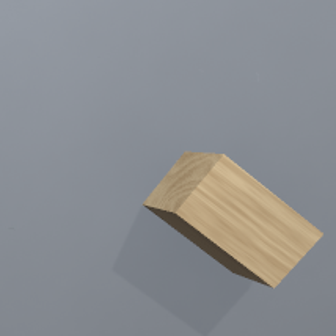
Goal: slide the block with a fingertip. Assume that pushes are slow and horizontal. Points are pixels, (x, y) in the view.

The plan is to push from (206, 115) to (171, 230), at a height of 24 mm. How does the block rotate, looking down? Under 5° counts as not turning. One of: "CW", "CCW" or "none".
CCW
